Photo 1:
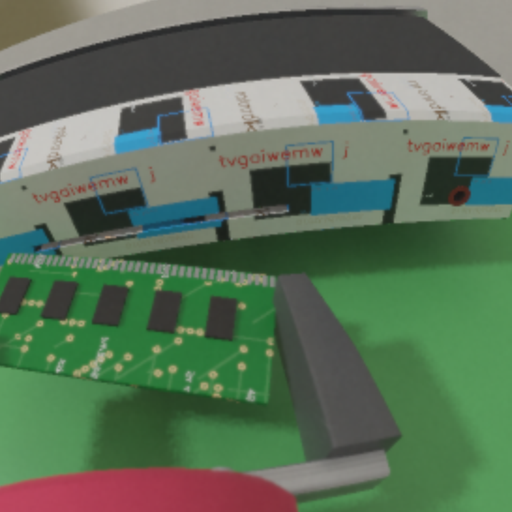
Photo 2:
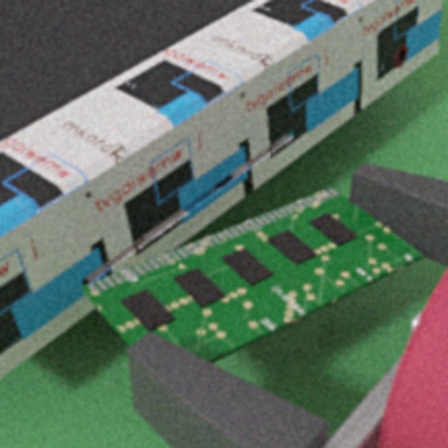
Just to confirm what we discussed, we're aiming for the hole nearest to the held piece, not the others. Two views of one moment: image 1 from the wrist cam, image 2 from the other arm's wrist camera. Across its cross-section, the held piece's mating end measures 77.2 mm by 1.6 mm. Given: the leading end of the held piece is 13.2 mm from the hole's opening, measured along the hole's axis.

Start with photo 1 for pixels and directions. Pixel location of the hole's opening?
(154,226)
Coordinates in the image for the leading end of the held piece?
(134,262)
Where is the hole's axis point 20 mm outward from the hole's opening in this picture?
(153,277)
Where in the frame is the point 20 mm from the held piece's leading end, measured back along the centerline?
(117,321)
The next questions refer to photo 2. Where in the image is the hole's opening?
(197,201)
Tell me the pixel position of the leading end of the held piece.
(218,234)
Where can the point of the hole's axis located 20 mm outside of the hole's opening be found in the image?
(252,232)
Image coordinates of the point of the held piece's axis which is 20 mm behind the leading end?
(265,275)
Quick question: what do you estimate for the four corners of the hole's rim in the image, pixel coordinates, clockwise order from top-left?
(85,278), (289,132), (290,139), (87,284)
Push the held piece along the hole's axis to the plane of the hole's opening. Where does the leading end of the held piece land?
(183,213)
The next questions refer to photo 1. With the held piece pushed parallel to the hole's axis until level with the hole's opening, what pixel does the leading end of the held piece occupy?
(136,230)
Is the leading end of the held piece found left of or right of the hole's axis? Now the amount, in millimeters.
5 mm left
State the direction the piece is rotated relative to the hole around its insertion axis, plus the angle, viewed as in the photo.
clockwise, 9°
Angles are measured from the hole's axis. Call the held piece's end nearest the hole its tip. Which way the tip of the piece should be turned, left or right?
It should be turned to the left.
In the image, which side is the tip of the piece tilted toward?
Right
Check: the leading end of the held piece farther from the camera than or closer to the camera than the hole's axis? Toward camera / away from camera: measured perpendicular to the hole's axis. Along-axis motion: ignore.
Farther
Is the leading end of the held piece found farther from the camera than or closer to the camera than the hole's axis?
Farther
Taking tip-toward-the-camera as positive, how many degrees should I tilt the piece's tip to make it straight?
-3 degrees
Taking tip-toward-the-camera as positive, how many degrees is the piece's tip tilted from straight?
3 degrees
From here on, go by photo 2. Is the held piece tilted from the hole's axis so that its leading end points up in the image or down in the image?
Up
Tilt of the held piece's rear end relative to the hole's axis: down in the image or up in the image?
Down
